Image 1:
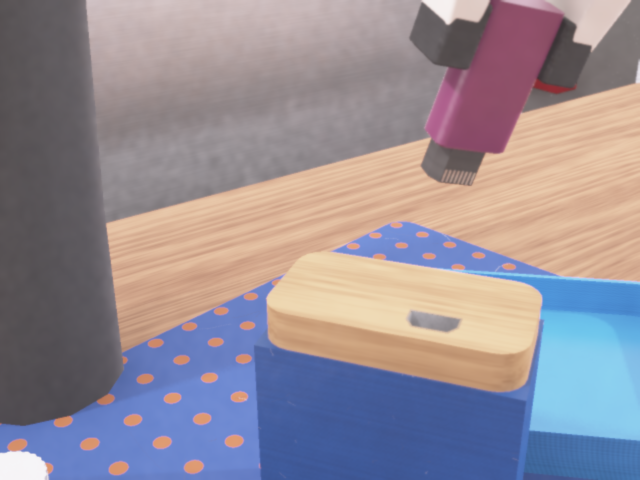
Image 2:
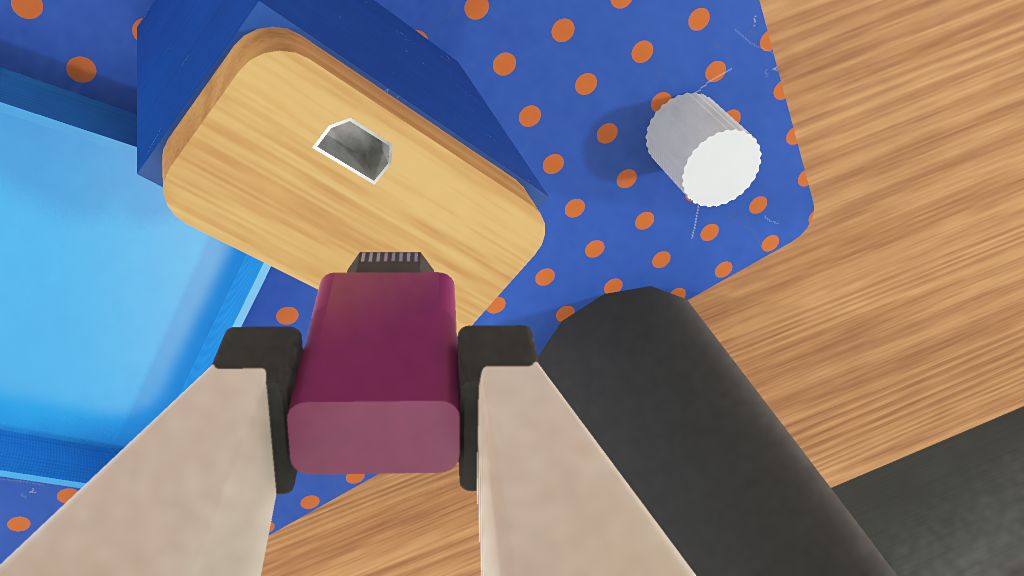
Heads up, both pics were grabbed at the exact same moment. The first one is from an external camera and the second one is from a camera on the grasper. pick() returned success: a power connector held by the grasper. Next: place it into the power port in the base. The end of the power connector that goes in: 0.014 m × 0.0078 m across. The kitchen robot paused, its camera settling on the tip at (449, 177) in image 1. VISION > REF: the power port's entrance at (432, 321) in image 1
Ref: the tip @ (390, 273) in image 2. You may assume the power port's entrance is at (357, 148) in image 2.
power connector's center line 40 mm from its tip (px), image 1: (509, 30)
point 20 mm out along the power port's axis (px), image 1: (436, 259)
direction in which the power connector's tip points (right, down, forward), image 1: [-0.27, 0.82, 0.50]
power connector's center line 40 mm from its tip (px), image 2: (377, 404)
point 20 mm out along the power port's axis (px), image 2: (377, 198)
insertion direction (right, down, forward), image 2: [-0.29, -0.57, 0.77]
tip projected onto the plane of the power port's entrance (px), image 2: (346, 152)
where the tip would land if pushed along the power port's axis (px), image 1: (439, 319)
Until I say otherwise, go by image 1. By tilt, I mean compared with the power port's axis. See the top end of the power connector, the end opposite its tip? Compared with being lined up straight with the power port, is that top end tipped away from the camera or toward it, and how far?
Toward the camera, 3 degrees.
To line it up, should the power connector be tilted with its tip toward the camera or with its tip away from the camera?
Tilt it 3° with its tip toward the camera.
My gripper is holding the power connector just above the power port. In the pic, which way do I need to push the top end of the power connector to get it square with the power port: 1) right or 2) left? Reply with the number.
2
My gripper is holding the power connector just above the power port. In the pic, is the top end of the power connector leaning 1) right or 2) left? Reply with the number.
1
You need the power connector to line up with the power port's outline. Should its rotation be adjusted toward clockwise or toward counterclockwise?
It should be adjusted toward clockwise.
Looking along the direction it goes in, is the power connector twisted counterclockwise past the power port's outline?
Yes.
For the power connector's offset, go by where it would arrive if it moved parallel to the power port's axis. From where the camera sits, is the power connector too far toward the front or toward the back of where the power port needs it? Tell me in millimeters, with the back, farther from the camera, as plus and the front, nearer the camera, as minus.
+1.6 mm
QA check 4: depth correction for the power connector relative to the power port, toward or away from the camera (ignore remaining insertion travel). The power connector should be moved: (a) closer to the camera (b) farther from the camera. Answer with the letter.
a
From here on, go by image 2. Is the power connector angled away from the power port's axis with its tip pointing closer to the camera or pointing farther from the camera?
farther
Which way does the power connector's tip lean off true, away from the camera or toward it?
Away
